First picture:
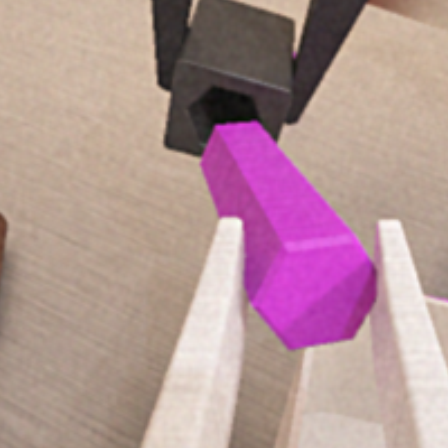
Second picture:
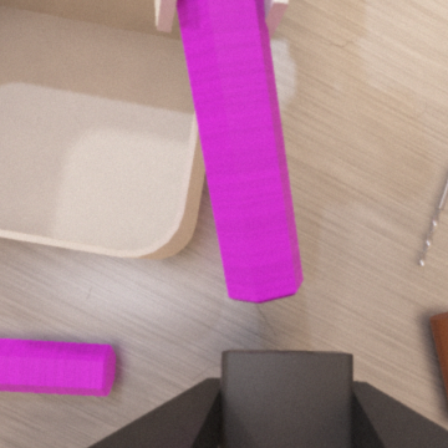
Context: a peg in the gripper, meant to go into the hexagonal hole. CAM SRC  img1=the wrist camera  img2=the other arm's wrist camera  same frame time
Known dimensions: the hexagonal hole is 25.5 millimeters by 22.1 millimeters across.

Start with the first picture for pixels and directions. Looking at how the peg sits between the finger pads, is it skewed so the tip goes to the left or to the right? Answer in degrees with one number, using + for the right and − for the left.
-15.1

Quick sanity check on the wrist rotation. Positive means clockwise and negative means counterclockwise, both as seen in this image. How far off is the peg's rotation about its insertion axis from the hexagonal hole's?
-16.9°

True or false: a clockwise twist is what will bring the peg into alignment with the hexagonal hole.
True

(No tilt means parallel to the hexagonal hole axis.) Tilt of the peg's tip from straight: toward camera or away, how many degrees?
Away, 21.7°

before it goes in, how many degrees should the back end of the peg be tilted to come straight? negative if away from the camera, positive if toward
-21.7°

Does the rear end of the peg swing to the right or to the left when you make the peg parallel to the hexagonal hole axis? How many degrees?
10.4° left
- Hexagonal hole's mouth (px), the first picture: (225, 121)
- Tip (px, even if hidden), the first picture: (239, 158)
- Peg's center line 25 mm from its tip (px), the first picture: (253, 181)
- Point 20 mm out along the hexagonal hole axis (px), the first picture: (218, 155)
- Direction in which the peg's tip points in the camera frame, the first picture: [-0.25, -0.44, 0.86]
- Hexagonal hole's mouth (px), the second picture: (286, 351)
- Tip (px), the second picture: (267, 292)
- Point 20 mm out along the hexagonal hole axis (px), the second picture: (287, 287)
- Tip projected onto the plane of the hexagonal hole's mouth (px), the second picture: (266, 350)
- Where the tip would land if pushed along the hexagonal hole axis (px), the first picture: (244, 126)

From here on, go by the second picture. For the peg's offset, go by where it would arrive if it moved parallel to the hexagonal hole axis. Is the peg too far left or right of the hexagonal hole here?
left
